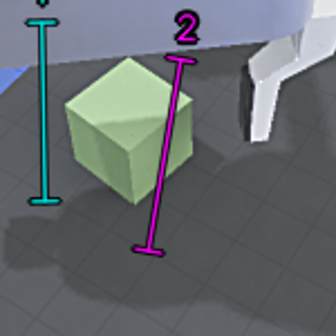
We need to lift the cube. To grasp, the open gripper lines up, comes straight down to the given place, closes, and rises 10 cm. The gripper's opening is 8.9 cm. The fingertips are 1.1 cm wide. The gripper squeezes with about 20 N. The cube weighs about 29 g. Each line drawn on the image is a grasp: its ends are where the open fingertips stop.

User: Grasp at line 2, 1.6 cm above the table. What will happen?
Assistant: It slips out as the fingers close.
